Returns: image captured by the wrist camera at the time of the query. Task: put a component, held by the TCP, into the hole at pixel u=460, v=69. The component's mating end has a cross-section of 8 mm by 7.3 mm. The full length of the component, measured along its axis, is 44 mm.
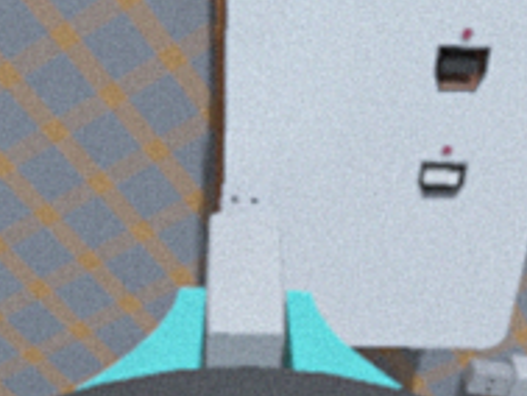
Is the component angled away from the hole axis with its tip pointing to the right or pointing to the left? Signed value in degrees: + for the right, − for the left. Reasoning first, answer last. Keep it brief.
Tip at (244, 200)
30 mm back along its center line: (244, 300)
If it were straight, that would be at (242, 300)
The difference has a component of 2.0 px to the right
At about 6.16 px/mm, that's 2.0 / 6.16 = 0.3 mm
Its back end leans asin(0.3 / 30) = 1° that way, so its tip points to the left
=> -1

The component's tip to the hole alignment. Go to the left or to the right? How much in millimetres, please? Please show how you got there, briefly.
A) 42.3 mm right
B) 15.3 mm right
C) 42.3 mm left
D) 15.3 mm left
Tip at (244, 200), hole at (460, 69)
Gap along the axis ≈ 4.1 mm
Pushed straight in, it lands at (244, 188)
Its miss has a component of 233.5 px to the left
Scale that way ≈ 5.52 px/mm
Offset = 233.5 / 5.52 = 42.3 mm
=> A

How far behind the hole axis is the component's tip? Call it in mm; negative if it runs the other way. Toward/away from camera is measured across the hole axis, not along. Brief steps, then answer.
Tip at (244, 200), hole at (460, 69)
Gap along the axis ≈ 4.1 mm
Pushed straight in, it lands at (244, 188)
Its miss has a component of 77.3 px away from the viewer
Scale that way ≈ 4.85 px/mm
Offset = 77.3 / 4.85 = 15.9 mm
=> +15.9

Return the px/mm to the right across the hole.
5.9

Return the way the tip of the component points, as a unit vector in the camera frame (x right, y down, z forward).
[-0.01, -0.59, 0.80]

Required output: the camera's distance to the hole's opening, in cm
17.1 cm

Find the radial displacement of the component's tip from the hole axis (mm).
45.2 mm
